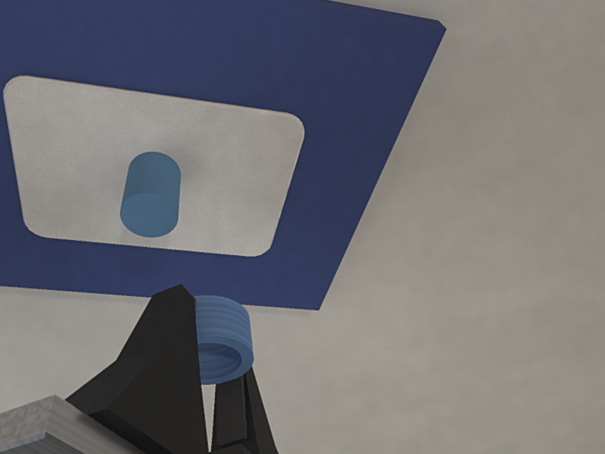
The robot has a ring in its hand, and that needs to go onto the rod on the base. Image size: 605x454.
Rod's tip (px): (149, 216)
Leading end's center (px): (205, 321)
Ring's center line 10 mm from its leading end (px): (206, 354)
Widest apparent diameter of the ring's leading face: 89 px
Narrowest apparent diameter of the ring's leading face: 51 px
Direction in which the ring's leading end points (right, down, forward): [-0.07, -0.74, 0.67]
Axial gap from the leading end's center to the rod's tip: 27 mm
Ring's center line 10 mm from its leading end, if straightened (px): (205, 353)
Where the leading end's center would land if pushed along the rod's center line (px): (205, 252)

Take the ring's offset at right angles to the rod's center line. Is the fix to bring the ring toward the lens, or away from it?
Toward the lens, 13 mm.

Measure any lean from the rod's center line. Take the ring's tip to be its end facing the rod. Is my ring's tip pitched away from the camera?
No.
